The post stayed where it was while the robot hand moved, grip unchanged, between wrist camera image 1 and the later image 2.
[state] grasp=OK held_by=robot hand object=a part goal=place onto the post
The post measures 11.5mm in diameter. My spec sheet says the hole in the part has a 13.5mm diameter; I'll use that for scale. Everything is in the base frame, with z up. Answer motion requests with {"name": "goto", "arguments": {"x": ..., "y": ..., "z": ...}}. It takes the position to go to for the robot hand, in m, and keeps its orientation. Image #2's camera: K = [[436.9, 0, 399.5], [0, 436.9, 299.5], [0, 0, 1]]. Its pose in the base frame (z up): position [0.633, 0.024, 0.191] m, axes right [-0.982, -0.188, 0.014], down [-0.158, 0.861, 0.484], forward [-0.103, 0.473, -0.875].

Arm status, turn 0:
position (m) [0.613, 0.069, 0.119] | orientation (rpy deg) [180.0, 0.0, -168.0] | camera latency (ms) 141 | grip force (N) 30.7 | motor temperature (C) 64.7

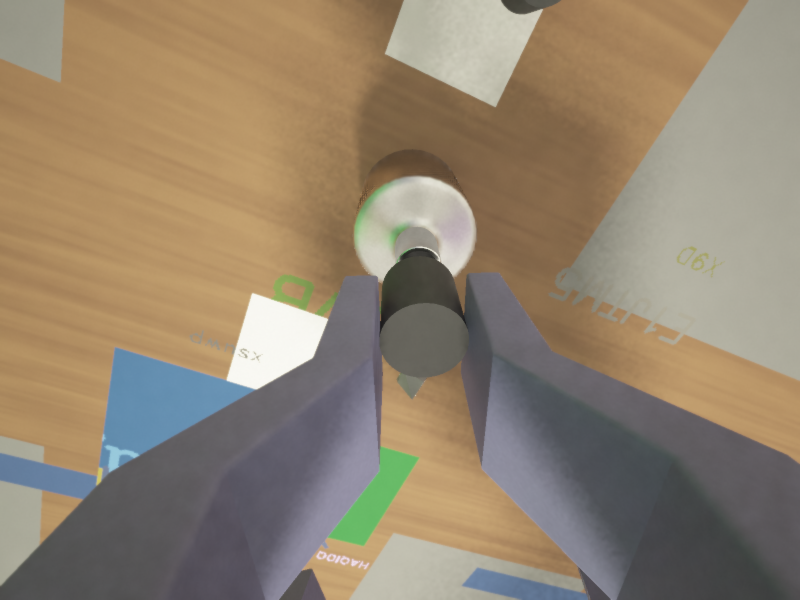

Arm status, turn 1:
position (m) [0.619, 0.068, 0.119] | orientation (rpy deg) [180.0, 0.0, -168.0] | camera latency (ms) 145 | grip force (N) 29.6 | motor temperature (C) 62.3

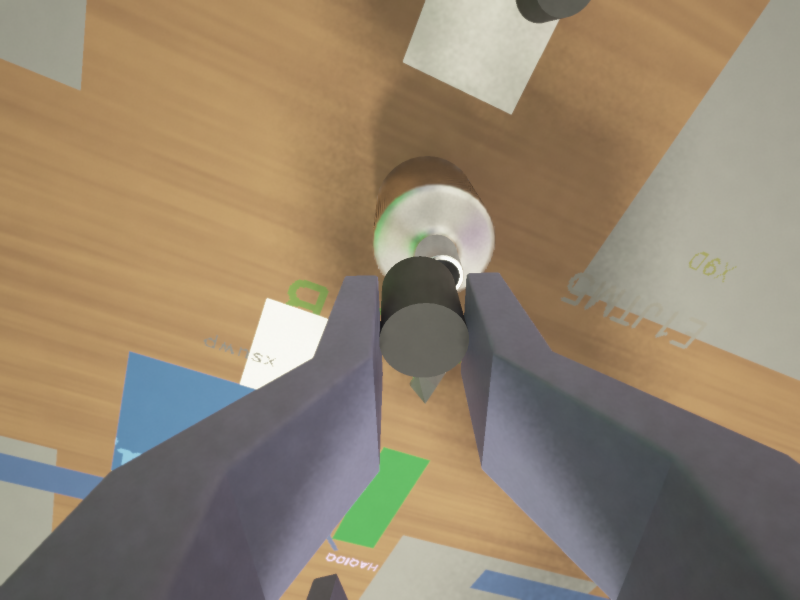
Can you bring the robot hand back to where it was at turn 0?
{"name": "goto", "arguments": {"x": 0.613, "y": 0.069, "z": 0.119}}
